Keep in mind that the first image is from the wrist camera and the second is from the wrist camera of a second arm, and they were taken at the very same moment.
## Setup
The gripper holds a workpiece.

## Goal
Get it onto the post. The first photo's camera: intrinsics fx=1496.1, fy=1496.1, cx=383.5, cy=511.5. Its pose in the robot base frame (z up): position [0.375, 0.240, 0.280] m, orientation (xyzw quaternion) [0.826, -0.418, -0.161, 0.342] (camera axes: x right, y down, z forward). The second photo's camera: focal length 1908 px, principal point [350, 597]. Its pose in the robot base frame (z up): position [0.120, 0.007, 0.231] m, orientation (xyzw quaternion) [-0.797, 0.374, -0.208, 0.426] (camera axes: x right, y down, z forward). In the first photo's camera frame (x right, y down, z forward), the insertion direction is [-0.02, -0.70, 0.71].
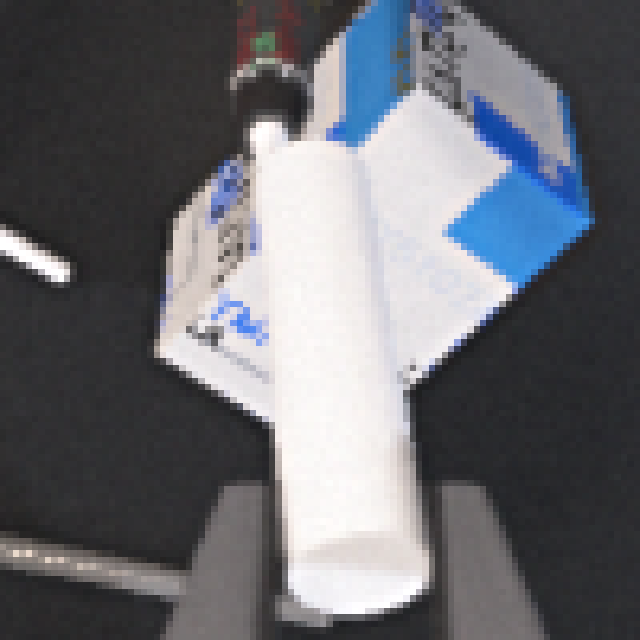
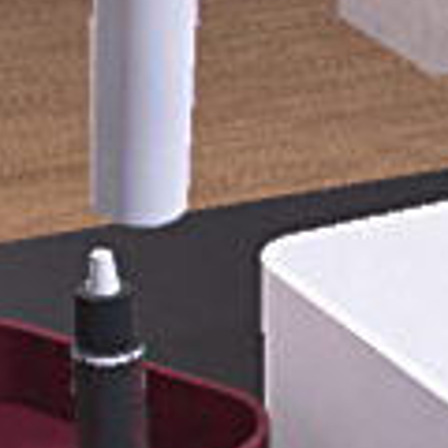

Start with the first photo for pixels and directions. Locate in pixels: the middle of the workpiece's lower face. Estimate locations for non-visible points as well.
[312, 183]
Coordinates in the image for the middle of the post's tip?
[267, 160]
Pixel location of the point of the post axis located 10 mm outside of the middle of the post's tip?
[264, 207]
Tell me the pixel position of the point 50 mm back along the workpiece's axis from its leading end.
[354, 531]
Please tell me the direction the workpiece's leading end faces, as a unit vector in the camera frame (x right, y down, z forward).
[-0.11, -0.79, 0.60]
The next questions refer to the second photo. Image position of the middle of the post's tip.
[101, 254]
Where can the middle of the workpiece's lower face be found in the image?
[138, 202]
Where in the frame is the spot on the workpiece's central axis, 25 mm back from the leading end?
[143, 34]
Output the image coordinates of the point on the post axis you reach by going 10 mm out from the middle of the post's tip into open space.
[97, 186]
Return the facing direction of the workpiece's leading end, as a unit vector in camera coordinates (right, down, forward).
[-0.10, 0.74, 0.67]
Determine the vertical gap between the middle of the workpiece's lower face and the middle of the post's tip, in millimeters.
7.3 mm
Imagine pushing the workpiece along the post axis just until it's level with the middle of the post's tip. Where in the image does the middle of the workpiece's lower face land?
[141, 251]
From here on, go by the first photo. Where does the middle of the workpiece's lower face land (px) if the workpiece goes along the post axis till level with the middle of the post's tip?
[313, 150]
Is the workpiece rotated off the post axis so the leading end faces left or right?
left
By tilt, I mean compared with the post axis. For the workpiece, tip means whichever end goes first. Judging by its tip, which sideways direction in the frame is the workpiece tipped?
Left
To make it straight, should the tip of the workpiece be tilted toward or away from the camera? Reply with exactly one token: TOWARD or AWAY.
AWAY
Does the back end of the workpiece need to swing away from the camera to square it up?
No
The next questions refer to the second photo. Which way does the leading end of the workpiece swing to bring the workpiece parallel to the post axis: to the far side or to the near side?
near side
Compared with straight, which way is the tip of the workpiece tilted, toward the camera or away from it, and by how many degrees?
Away from the camera, 9°
